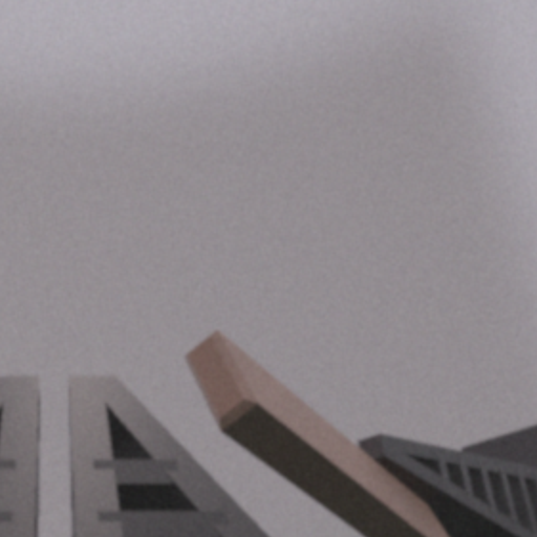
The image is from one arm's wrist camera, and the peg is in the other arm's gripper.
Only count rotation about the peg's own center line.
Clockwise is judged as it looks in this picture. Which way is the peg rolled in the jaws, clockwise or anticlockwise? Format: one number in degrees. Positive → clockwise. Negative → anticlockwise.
-20
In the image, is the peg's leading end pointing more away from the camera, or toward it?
toward
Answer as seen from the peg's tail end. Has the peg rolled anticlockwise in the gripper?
no
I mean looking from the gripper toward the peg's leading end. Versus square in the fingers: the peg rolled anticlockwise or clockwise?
clockwise
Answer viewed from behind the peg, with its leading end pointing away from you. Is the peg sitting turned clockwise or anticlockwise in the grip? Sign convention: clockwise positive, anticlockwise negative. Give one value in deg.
20
